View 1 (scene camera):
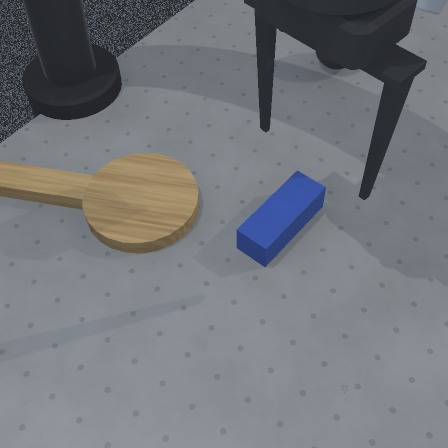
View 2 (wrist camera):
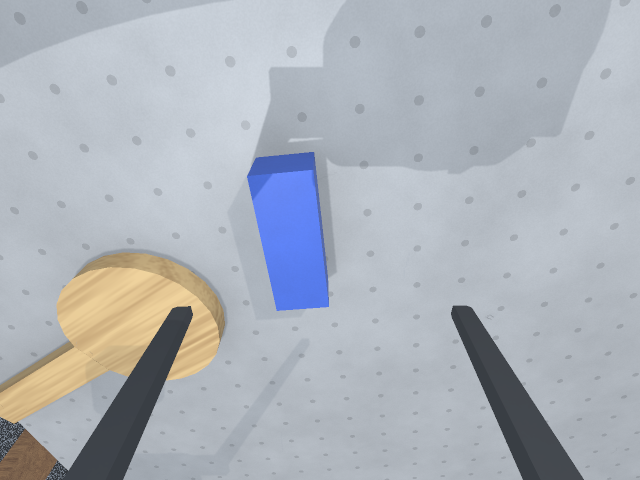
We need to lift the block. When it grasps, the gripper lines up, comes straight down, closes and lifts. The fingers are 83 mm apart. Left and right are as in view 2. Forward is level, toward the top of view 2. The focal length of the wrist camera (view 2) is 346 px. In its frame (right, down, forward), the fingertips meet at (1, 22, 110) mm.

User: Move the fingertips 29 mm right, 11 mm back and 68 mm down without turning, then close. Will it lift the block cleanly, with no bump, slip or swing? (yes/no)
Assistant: no

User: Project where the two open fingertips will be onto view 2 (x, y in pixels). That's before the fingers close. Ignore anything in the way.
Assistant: (297, 233) and (462, 232)

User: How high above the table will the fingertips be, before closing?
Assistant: 10 mm
